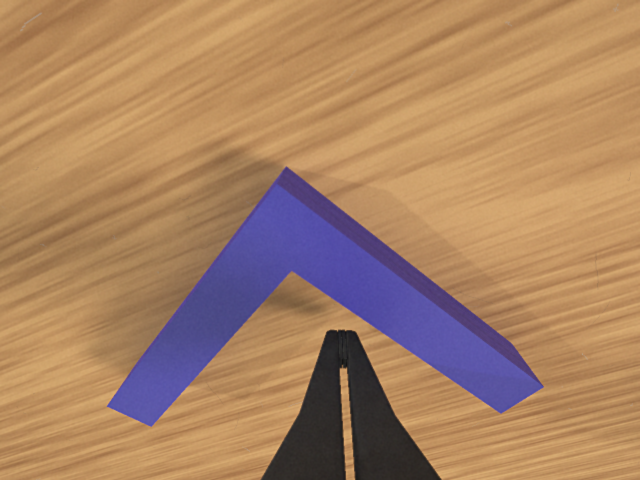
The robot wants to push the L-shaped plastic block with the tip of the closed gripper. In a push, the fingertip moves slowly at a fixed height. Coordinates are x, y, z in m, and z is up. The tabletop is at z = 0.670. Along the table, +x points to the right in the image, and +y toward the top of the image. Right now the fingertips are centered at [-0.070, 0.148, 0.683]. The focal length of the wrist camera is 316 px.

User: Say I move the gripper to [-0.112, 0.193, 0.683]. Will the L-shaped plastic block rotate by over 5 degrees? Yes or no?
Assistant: No

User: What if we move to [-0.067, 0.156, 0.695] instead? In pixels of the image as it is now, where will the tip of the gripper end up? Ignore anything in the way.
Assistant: [349, 340]
